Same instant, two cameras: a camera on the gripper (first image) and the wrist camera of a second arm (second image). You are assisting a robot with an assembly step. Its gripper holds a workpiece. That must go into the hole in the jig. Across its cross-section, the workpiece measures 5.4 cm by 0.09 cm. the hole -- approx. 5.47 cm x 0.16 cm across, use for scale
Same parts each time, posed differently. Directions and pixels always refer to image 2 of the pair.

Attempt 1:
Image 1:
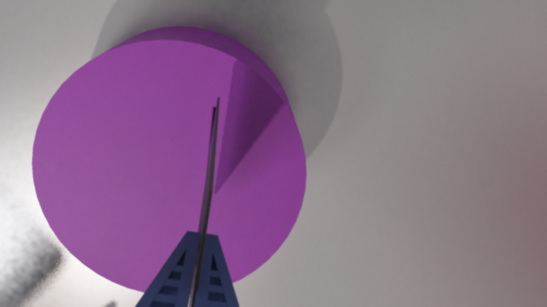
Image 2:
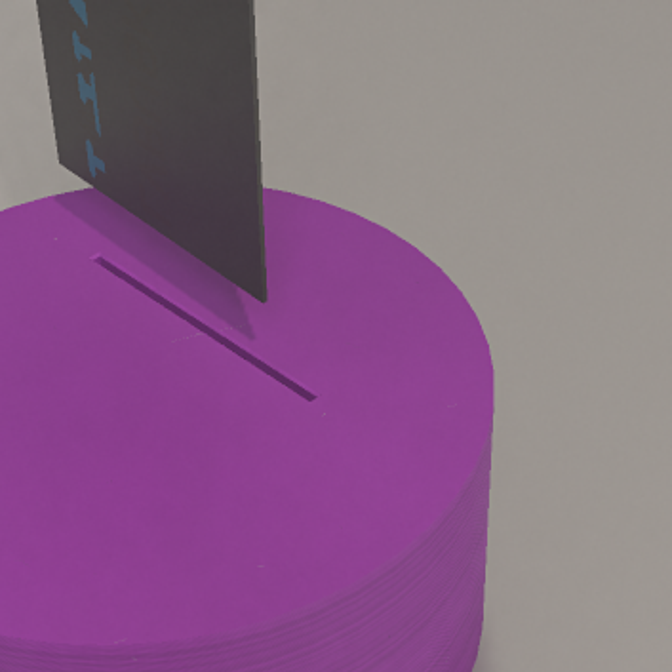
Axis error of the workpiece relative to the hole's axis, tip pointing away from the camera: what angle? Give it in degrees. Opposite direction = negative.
-1
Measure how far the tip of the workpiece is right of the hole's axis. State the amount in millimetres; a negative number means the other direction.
-5
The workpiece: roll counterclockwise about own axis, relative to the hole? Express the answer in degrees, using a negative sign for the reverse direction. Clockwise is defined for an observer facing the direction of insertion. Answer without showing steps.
-3
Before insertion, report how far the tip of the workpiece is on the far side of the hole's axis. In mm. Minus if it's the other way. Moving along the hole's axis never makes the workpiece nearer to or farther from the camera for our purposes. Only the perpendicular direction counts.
+7
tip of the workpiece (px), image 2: (158, 229)
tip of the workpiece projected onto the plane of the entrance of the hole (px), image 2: (167, 302)
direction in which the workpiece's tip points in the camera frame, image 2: [0.01, 0.71, 0.71]

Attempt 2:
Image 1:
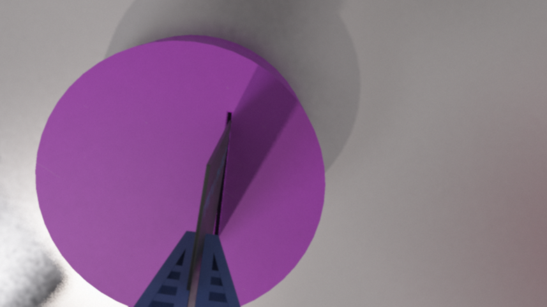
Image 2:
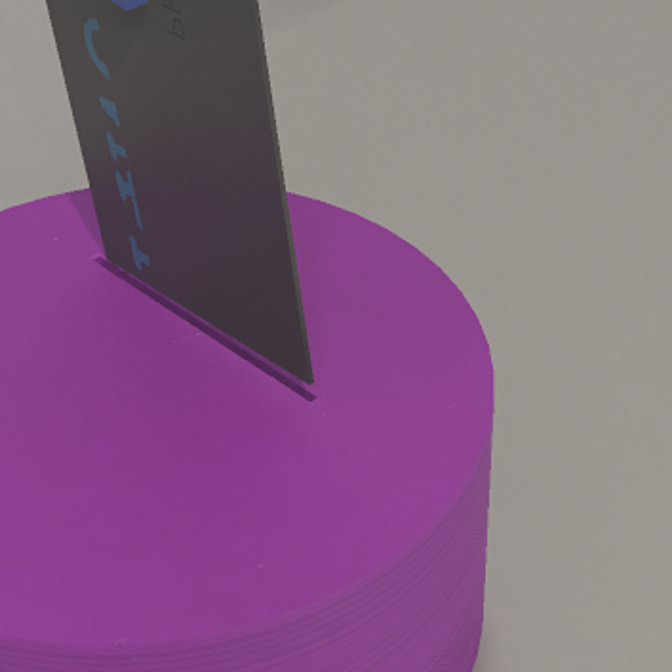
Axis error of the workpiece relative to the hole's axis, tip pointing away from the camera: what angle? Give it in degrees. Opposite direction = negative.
-3
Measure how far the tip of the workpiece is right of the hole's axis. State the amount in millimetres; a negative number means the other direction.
+1
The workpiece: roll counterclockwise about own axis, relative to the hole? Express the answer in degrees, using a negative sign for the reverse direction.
-3
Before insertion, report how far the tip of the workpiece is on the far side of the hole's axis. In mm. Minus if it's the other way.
-2
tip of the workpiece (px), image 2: (204, 318)
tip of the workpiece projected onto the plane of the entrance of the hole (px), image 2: (206, 331)
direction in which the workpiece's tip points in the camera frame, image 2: [0.11, 0.72, 0.68]

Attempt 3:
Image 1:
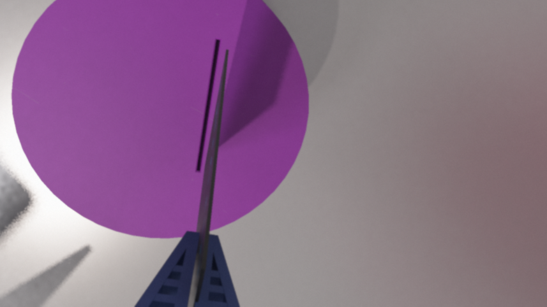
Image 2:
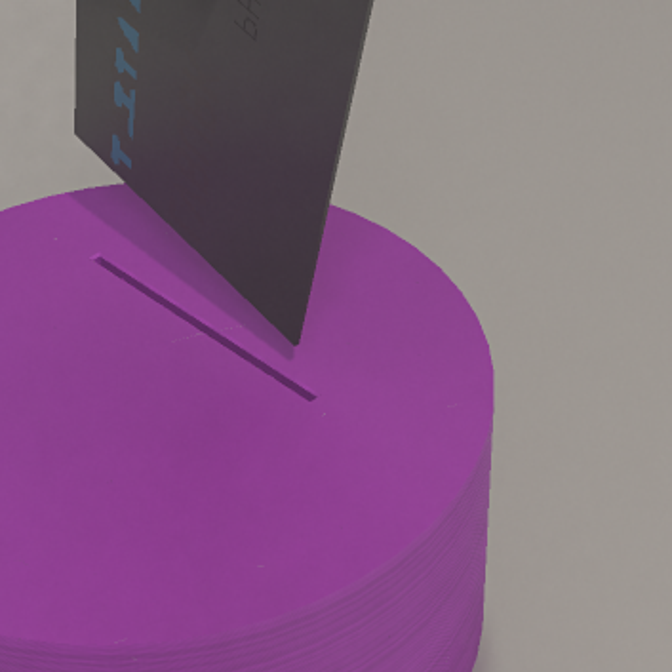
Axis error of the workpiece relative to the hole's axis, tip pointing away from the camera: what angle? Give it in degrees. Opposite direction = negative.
+17
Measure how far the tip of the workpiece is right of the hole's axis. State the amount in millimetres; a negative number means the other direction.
-1
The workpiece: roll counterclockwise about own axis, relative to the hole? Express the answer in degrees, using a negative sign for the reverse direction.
0
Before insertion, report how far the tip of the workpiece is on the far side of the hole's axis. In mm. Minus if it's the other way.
+4
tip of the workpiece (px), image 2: (184, 237)
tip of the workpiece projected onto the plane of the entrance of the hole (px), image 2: (191, 308)
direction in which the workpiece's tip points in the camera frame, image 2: [-0.14, 0.46, 0.88]
